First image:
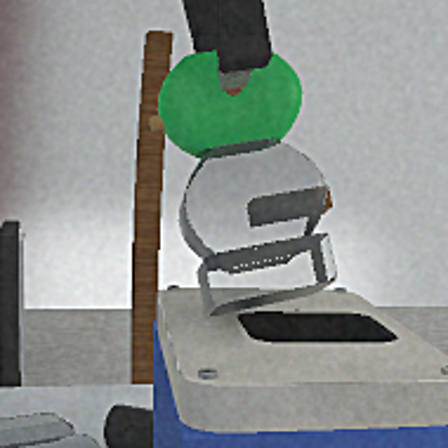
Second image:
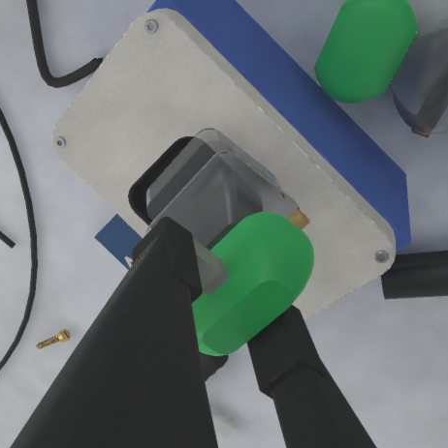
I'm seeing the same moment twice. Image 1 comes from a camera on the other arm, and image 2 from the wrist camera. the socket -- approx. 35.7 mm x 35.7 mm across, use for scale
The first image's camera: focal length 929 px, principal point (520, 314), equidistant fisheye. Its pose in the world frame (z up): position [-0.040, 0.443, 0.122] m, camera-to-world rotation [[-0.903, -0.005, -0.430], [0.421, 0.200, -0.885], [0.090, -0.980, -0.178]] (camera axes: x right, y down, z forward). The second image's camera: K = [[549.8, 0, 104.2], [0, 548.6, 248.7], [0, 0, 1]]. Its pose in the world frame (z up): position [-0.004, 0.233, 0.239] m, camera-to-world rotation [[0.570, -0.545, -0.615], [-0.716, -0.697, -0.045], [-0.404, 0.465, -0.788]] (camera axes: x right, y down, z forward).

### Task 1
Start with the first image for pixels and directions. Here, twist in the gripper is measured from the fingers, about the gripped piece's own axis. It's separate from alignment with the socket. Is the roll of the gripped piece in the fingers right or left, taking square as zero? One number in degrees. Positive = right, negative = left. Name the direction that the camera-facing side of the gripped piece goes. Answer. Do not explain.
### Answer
0
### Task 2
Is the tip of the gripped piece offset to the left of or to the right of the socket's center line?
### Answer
Left
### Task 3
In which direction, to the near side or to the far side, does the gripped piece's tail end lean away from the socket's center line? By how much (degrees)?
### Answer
15° to the far side
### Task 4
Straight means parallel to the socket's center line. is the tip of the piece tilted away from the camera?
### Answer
no
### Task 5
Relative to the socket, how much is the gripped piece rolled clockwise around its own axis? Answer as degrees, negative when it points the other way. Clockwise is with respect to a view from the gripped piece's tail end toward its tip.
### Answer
-1
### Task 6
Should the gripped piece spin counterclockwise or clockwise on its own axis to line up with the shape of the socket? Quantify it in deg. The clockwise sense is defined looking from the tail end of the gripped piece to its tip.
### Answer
1° clockwise
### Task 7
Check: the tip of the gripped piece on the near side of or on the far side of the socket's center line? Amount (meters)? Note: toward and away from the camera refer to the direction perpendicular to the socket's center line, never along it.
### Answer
0.0032 m to the near side
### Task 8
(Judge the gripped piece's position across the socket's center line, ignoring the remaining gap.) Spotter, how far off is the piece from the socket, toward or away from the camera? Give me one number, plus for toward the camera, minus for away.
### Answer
+3.2 mm
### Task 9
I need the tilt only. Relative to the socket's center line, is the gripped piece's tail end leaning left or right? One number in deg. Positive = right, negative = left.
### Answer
-15
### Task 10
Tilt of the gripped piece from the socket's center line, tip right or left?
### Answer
Right
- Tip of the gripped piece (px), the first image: (269, 299)
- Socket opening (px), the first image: (314, 326)
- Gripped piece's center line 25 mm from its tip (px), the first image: (249, 203)
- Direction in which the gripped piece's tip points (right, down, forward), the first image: [0.23, 0.97, -0.01]
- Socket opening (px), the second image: (192, 203)
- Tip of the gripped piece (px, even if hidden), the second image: (210, 187)
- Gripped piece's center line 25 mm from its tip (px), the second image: (220, 226)
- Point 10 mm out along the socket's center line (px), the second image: (183, 215)
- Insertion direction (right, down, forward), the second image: [0.40, -0.47, 0.79]
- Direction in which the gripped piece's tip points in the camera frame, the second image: [0.04, -0.53, 0.85]
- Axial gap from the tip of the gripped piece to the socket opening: 0.0071 m
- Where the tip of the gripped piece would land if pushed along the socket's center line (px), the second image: (215, 179)
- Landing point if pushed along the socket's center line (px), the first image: (268, 326)
